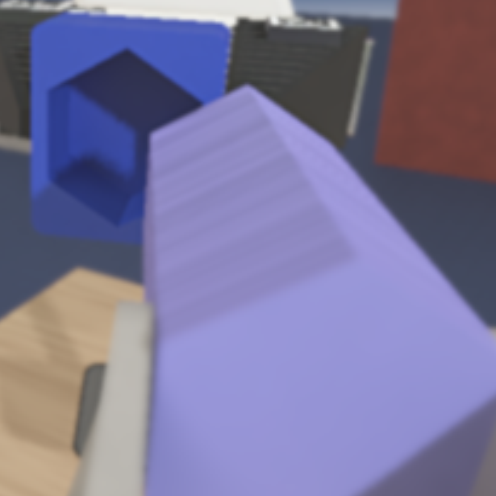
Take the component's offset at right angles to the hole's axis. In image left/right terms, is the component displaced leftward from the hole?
No

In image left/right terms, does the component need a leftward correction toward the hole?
Yes

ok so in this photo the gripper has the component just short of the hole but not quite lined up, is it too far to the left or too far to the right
too far to the right

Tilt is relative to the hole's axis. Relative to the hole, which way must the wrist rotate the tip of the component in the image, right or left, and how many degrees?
Right, 7 degrees

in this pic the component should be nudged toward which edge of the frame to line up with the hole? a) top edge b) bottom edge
a
